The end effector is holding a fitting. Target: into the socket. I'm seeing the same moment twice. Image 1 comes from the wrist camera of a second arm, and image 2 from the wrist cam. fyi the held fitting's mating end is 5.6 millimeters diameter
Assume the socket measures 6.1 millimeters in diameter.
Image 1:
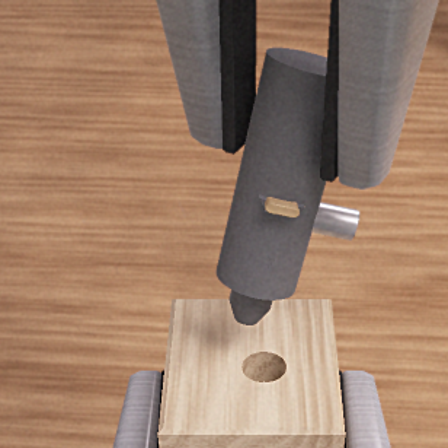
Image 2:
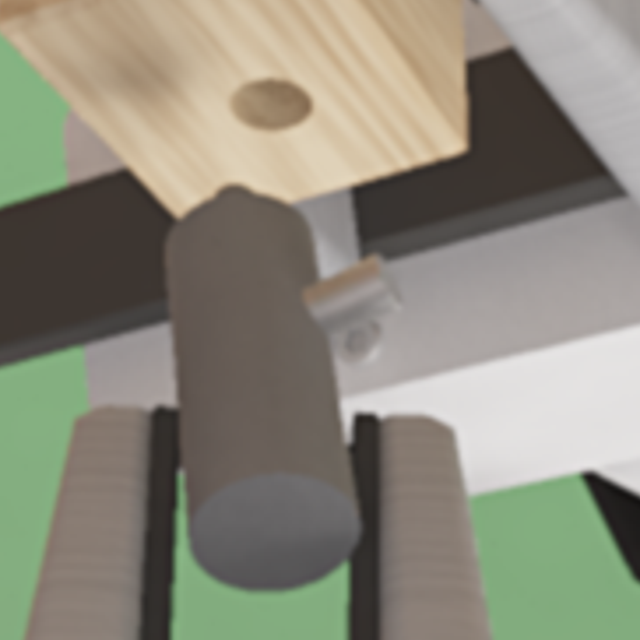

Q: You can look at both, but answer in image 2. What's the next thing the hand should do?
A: Swing the fitting's rear end 5.6° left and 16.7° away from the camera, pivoting on its tip. Move the fitting 2.4 mm right and 0.8 mm towards the camera. Then push it straight in.
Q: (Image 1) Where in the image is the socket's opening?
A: (264, 366)
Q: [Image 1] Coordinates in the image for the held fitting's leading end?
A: (245, 319)
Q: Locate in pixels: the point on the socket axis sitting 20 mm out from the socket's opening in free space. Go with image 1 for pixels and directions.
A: (265, 245)
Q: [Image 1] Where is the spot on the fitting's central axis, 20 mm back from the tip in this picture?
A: (283, 173)
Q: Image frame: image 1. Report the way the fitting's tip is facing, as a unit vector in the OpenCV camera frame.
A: [-0.23, 0.82, 0.53]
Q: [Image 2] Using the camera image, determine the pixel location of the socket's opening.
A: (271, 105)
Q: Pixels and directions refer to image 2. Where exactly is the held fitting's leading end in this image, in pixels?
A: (234, 199)
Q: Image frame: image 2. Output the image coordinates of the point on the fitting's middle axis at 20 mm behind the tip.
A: (256, 389)
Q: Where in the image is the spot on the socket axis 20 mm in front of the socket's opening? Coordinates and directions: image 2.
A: (264, 338)
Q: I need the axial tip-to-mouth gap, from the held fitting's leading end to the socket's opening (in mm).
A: 8.0
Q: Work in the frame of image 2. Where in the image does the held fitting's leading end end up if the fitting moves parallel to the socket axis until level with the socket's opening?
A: (237, 110)
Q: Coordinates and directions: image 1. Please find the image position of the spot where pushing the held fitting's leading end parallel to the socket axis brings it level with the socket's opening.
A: (245, 364)
